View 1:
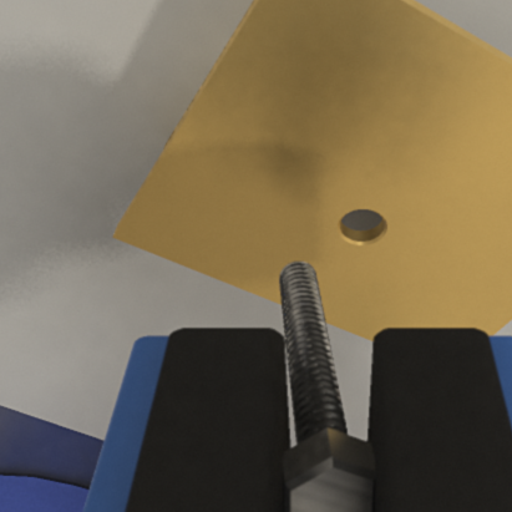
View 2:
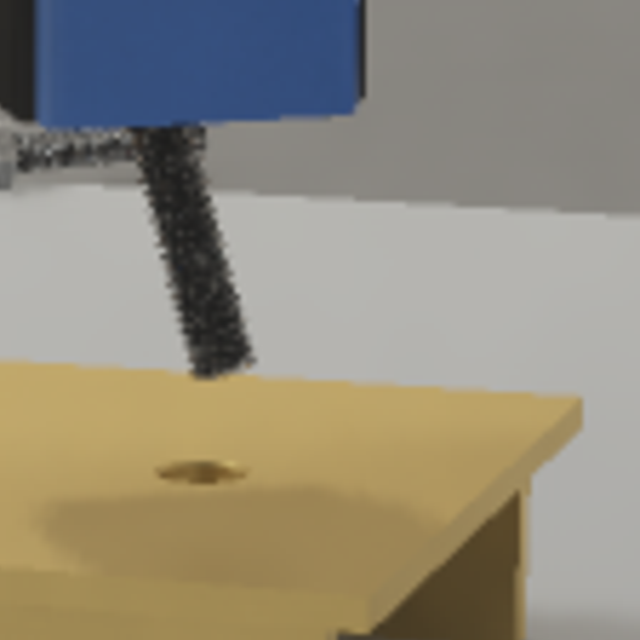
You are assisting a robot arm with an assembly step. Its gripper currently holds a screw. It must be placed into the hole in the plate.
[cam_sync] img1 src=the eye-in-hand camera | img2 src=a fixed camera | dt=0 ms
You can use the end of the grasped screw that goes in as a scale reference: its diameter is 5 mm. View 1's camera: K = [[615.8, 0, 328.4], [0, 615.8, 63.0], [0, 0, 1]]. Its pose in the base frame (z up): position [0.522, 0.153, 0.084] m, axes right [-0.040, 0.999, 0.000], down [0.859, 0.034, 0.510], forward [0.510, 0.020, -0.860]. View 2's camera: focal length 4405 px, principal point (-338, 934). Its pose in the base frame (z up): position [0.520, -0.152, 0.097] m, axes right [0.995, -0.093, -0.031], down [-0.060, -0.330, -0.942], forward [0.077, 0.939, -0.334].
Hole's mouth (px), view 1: (362, 227)
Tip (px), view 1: (297, 275)
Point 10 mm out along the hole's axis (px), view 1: (365, 284)
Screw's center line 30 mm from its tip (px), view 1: (330, 494)
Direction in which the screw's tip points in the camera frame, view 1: [-0.14, -0.28, 0.95]
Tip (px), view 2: (224, 372)
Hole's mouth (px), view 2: (203, 471)
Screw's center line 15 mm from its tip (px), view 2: (170, 166)
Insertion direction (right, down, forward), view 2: [0.03, 0.94, 0.33]
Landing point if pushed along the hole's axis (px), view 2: (223, 500)
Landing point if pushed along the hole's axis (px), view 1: (300, 223)

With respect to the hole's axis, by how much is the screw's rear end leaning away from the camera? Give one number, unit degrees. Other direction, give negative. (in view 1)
-13.9

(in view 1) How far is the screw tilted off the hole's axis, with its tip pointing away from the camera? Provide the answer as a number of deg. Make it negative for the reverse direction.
13.9

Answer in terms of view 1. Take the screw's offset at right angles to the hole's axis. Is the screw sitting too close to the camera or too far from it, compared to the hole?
Too close

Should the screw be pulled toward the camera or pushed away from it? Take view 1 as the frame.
pushed

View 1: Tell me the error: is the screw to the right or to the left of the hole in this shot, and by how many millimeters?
To the left, 8.9 millimeters

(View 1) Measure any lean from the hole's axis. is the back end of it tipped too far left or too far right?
right

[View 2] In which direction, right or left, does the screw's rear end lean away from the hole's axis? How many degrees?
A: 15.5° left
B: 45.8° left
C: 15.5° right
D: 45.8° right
A

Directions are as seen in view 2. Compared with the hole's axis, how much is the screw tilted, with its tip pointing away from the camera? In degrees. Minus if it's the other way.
-4.6

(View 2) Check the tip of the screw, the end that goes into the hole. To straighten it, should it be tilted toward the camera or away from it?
Away from it
